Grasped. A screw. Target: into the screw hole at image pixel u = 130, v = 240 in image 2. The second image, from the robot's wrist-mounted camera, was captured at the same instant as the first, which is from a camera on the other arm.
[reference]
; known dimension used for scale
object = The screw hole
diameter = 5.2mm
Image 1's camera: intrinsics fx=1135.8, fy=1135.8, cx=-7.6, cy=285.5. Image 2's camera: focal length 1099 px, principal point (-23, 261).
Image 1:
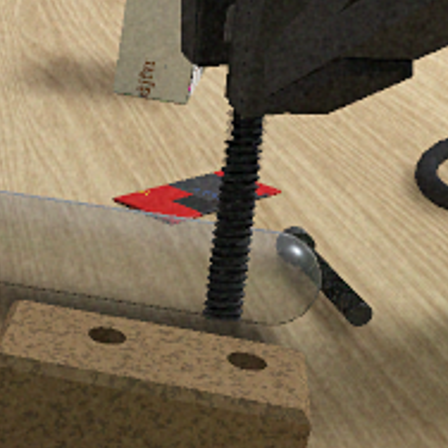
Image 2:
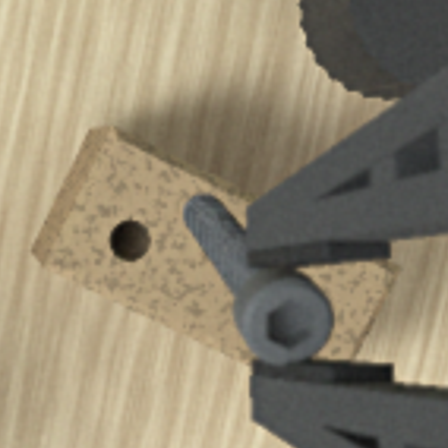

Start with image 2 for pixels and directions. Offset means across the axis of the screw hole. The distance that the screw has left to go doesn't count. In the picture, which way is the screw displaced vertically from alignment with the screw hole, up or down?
Up

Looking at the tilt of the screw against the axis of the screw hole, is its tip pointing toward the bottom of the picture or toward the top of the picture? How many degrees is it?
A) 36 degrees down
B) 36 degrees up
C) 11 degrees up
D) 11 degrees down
C

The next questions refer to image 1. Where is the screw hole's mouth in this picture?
(246, 361)

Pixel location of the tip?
(221, 318)

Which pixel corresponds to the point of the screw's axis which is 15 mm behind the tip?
(237, 198)

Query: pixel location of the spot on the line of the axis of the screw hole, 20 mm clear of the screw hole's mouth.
(277, 220)

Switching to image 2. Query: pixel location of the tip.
(202, 212)

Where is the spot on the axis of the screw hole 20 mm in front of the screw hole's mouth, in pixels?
(160, 257)

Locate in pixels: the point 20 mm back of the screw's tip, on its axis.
(241, 262)

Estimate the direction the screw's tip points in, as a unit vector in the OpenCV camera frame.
[0.00, -0.29, 0.96]

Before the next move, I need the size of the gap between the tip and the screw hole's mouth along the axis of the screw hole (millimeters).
8.4

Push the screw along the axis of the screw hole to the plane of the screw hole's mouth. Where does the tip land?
(187, 208)

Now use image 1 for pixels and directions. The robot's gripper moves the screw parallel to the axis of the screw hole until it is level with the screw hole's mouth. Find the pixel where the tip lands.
(209, 377)

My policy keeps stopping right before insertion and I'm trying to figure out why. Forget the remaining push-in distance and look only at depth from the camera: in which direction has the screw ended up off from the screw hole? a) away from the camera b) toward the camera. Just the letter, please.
b

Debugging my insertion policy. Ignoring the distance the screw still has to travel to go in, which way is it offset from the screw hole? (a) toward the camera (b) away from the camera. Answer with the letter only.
a
